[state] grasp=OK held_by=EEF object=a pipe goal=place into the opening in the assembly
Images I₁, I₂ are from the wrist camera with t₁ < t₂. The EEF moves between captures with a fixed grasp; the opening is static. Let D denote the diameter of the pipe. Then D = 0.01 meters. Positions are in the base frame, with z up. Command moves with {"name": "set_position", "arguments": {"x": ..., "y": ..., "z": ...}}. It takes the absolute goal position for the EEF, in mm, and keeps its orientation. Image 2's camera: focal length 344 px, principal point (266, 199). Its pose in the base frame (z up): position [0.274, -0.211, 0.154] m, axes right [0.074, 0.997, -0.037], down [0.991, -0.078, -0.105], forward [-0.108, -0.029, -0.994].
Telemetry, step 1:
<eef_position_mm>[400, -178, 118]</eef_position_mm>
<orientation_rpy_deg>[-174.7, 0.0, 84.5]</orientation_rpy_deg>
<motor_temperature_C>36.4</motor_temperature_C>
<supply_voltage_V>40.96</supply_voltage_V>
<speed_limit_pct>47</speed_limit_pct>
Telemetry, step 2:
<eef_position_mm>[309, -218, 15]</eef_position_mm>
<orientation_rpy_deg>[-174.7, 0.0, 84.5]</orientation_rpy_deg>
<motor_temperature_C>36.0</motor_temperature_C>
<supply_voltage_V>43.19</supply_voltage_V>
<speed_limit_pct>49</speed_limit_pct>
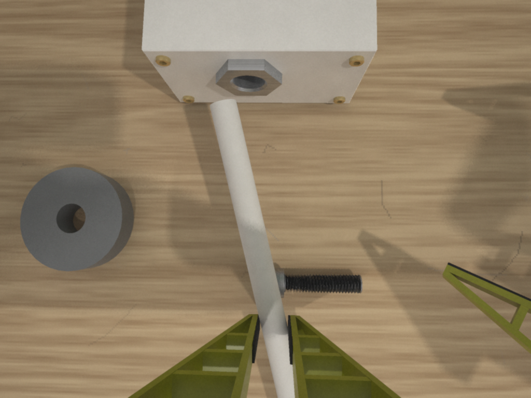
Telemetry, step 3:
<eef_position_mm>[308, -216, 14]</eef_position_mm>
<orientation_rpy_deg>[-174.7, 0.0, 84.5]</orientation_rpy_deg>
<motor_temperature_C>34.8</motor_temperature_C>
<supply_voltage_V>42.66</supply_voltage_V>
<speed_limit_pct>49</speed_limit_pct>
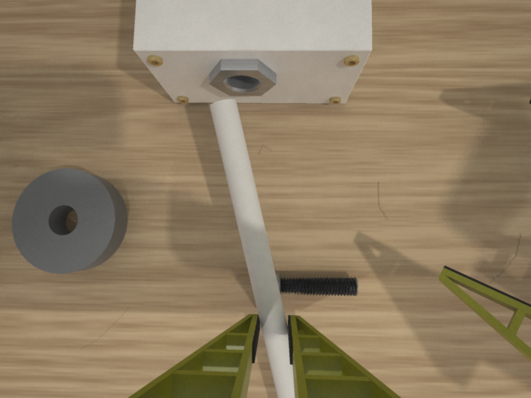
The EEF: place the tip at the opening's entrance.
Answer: {"name": "set_position", "arguments": {"x": 301, "y": -208, "z": 14}}
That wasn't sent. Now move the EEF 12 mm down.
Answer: {"name": "set_position", "arguments": {"x": 308, "y": -216, "z": 2}}
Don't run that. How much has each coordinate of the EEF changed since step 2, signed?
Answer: [-1, 2, -1]
